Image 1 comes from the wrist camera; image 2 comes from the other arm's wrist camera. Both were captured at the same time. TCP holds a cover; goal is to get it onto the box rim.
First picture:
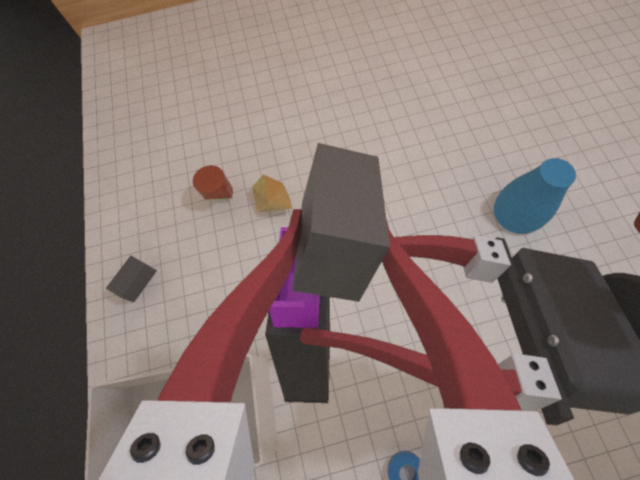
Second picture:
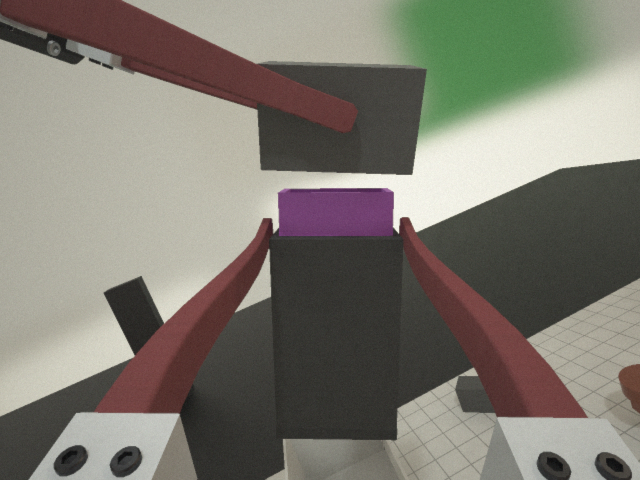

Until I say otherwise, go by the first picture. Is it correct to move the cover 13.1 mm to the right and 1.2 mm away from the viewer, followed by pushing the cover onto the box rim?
No. That move goes the wrong way. Swing the cover's rear end 15.1° to the left, pivoting on its leading end. Shift the cover 13.1 mm to the left and 1.2 mm away from the viewer. Then guide it straight on.
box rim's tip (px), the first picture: (297, 263)
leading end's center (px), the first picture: (327, 247)
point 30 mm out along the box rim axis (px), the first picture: (290, 213)
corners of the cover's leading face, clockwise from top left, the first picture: (301, 201), (355, 212), (359, 302), (292, 291)
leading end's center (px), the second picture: (336, 162)
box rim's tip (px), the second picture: (335, 190)
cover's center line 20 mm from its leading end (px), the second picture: (338, 101)
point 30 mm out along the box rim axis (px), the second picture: (335, 109)
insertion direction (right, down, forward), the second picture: [0.01, 0.98, 0.20]
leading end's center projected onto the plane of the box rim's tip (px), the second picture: (336, 193)
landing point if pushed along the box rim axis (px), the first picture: (327, 263)
